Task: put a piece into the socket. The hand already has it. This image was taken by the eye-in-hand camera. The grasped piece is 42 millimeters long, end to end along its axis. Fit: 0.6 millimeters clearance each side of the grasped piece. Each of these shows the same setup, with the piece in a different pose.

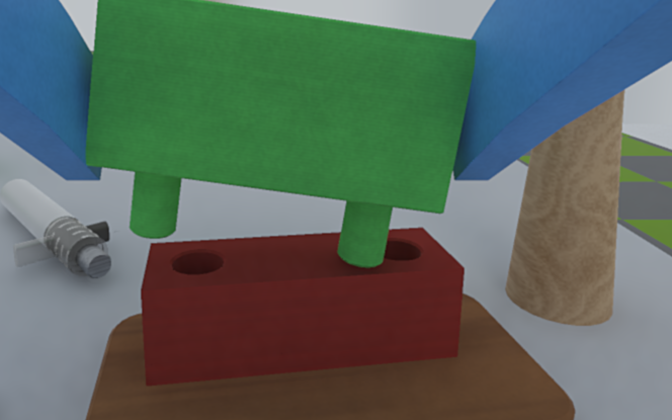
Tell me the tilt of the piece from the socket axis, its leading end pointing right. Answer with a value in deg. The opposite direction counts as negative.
-8.1
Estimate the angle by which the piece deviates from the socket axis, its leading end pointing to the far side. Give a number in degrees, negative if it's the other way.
-1.8
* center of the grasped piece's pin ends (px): [256, 244]
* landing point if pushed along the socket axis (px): [256, 261]
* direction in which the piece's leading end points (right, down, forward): [-0.14, 0.97, 0.18]

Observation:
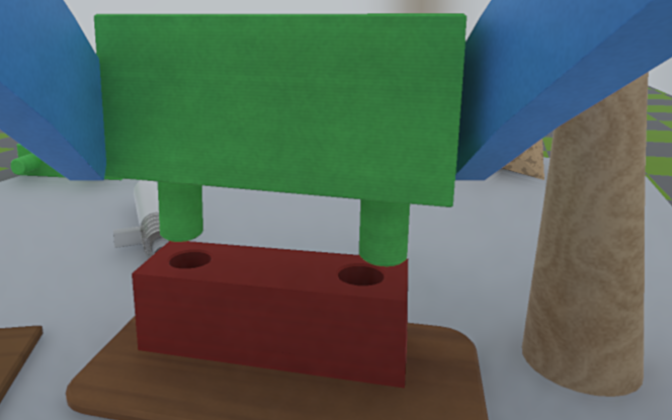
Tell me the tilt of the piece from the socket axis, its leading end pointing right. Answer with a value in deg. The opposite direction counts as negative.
-1.7
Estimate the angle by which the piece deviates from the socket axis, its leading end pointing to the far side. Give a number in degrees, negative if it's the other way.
1.6
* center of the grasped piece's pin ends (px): [277, 244]
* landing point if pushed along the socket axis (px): [279, 300]
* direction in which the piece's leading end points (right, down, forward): [0.00, 0.98, 0.21]

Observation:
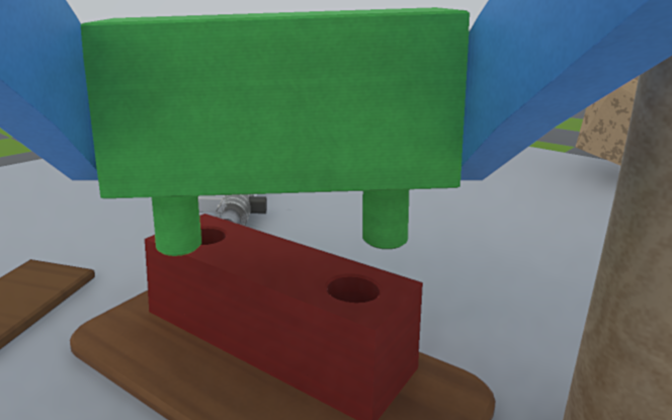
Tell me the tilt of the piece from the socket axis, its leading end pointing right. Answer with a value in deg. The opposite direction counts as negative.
1.4
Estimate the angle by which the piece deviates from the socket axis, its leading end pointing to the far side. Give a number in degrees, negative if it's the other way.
1.7
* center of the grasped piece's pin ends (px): [281, 243]
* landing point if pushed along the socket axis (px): [282, 278]
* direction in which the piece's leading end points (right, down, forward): [0.03, 0.97, 0.25]

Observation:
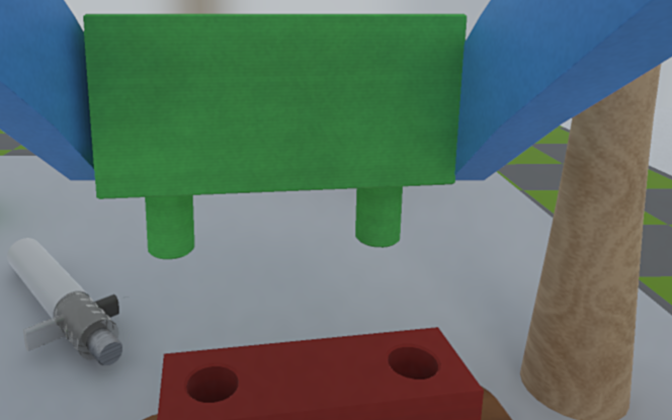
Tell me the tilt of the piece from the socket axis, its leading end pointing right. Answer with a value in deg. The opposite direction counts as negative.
-0.4
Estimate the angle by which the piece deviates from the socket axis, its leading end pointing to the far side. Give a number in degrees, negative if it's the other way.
-1.9
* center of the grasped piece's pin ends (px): [276, 244]
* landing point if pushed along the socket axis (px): [277, 356]
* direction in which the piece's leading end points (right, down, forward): [0.00, 0.98, 0.21]

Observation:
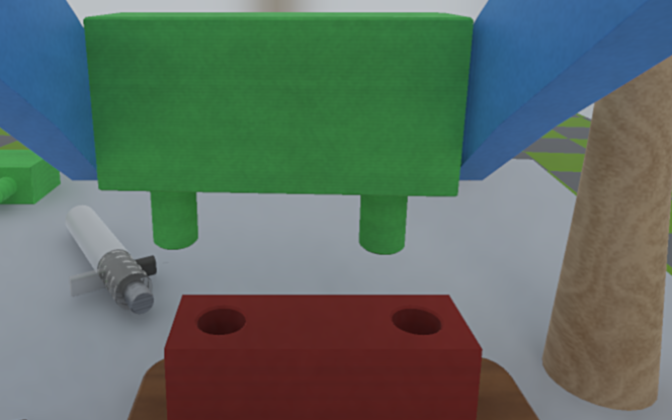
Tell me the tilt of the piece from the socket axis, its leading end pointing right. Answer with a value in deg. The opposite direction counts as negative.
0.0
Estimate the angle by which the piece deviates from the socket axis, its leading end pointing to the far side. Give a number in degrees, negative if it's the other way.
2.6
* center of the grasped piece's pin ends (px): [277, 243]
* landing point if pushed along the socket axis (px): [277, 324]
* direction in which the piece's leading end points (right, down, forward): [0.00, 0.97, 0.25]

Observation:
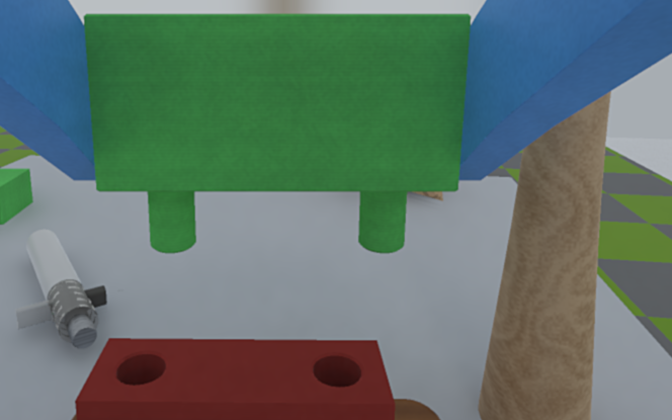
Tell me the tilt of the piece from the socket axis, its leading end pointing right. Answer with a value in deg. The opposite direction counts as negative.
0.0
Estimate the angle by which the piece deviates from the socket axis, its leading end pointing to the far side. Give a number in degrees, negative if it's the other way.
0.0
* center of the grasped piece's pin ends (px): [277, 244]
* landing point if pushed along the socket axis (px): [277, 368]
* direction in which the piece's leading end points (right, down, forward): [0.00, 0.98, 0.21]

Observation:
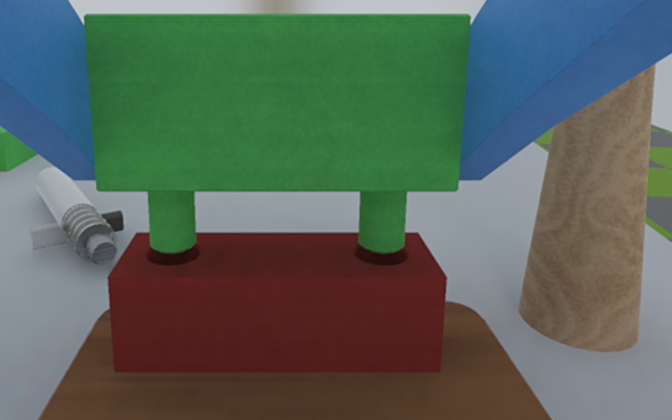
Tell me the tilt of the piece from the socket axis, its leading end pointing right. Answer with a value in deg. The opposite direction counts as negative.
0.0
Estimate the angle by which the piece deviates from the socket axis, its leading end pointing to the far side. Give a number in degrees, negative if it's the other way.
0.0
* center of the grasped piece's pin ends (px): [277, 244]
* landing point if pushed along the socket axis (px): [277, 252]
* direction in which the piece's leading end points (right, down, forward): [0.00, 0.98, 0.21]
